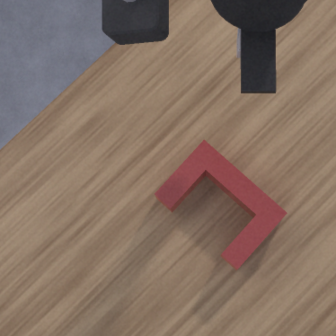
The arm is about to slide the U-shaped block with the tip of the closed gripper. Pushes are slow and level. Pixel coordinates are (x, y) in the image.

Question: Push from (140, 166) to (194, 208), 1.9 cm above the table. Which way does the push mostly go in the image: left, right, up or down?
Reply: right

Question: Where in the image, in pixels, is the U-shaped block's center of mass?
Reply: (225, 199)

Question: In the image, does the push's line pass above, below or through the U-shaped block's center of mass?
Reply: Below it

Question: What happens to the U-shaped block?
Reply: It slides, and turns counterclockwise by about 20° (seen from above).
